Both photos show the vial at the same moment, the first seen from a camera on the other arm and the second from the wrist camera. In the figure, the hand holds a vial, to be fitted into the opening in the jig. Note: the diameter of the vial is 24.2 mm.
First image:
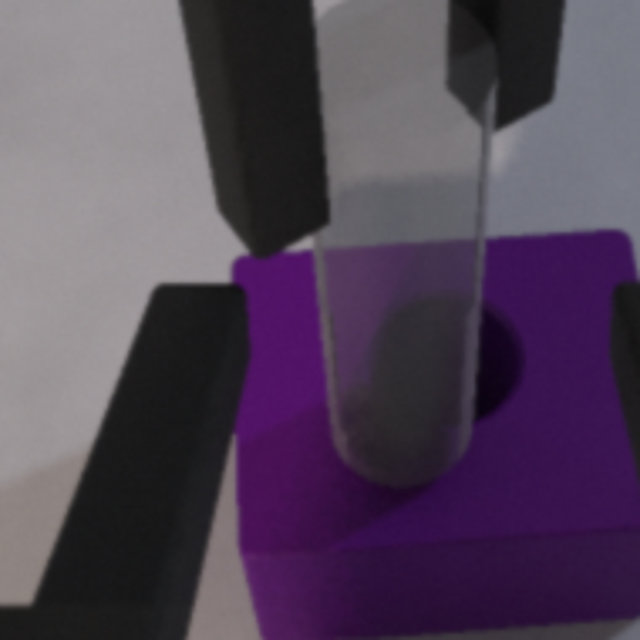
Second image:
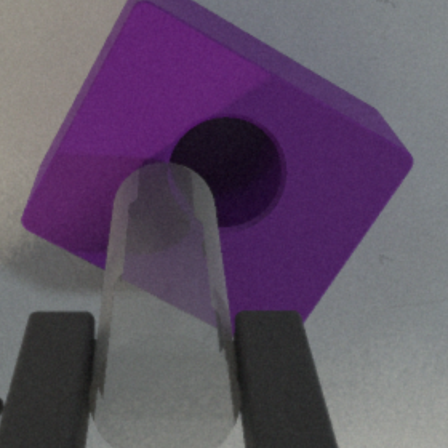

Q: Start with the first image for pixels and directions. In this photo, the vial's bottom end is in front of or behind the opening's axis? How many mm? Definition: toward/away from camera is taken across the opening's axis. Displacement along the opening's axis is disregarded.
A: 15 mm in front
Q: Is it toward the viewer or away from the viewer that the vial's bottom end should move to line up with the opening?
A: away
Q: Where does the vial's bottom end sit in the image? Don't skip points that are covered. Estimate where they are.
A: (401, 425)
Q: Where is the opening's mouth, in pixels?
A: (442, 357)
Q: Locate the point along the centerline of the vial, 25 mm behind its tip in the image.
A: (400, 351)
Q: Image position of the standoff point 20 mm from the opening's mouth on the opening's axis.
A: (444, 297)
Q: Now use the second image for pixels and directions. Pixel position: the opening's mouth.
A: (224, 175)
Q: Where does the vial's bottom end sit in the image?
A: (164, 210)
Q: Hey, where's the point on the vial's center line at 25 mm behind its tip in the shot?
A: (164, 248)
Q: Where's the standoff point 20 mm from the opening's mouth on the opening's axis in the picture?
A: (229, 202)
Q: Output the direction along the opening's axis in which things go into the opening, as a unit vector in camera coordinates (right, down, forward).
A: [0.01, -0.45, 0.89]
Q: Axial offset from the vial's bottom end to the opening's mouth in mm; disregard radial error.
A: 2 mm
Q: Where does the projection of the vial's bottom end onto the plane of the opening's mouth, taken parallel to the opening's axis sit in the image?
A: (164, 207)
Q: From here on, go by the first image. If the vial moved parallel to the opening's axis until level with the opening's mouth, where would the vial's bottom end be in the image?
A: (401, 430)
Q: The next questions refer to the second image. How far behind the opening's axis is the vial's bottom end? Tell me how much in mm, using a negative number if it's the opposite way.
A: 7
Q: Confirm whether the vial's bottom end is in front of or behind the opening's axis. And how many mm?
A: 7 mm behind
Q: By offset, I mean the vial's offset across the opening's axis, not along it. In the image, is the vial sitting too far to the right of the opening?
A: No
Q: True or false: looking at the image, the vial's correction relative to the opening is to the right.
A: True
